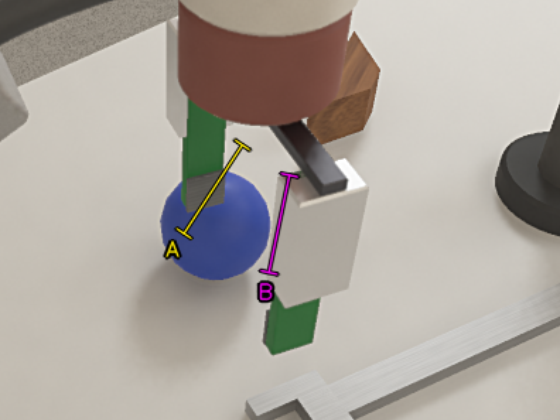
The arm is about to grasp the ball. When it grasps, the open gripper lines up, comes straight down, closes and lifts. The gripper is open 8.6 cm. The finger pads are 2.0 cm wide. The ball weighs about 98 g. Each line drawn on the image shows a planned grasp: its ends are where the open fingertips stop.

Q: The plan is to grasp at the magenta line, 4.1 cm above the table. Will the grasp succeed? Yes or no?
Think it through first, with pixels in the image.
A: Open fingertips: [268, 272] and [289, 175]
Way in: clear.
The fingers overlap it by 1.1 cm from their tips.
They only catch its edge, so the first finger pushes it aside.
Answer: No
